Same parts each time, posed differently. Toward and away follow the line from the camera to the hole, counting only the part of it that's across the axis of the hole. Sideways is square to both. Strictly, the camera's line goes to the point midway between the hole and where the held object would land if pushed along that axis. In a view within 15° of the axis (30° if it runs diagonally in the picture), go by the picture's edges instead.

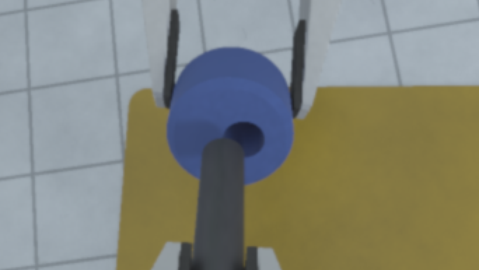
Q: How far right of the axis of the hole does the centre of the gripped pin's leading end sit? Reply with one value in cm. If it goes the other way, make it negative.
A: -0.58
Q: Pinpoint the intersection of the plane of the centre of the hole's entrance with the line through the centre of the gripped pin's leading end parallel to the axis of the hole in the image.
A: (224, 138)
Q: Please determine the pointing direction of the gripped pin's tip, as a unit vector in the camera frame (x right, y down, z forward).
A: [0.03, -0.62, 0.78]

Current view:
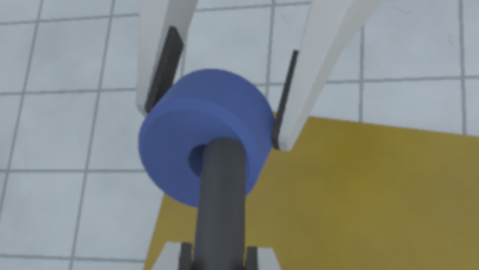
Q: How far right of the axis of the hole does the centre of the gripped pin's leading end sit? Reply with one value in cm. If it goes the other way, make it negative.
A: 0.29
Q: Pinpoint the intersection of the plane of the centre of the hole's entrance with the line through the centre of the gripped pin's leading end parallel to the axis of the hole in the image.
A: (226, 151)
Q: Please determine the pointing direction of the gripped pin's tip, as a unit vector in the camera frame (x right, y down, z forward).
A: [0.04, -0.63, 0.78]

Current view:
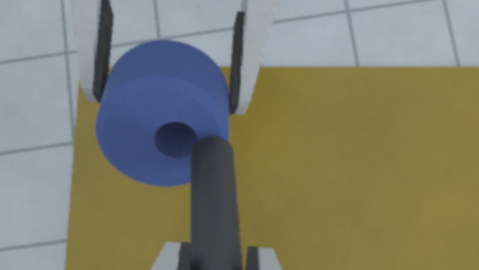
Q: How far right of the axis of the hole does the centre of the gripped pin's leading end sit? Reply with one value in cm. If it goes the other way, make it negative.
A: 1.05
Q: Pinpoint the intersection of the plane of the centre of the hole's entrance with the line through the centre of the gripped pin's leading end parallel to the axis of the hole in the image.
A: (212, 149)
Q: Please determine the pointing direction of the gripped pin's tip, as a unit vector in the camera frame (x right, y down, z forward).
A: [-0.03, -0.63, 0.77]

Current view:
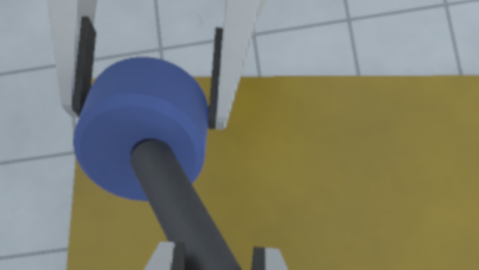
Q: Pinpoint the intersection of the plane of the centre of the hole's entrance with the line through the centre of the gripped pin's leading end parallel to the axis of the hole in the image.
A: (153, 149)
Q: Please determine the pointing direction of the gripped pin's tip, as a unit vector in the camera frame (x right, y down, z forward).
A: [-0.38, -0.60, 0.70]

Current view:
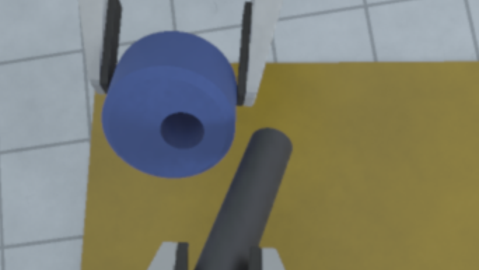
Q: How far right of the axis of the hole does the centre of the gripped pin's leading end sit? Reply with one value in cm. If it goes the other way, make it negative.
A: 2.53
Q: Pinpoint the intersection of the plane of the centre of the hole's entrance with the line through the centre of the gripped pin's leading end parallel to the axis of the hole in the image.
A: (270, 136)
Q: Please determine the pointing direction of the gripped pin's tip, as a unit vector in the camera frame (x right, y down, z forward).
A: [0.30, -0.68, 0.67]

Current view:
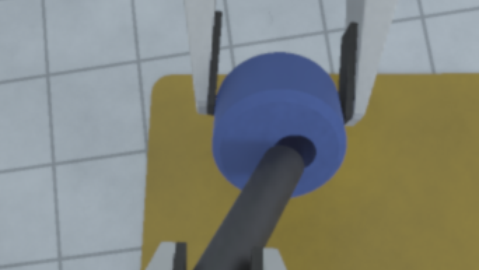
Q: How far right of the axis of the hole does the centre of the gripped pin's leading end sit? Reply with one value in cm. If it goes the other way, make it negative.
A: -0.32
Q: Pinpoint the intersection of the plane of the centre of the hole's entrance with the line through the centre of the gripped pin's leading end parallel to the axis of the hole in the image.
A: (283, 159)
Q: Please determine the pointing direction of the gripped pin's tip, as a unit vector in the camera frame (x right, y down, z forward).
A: [0.38, -0.57, 0.73]
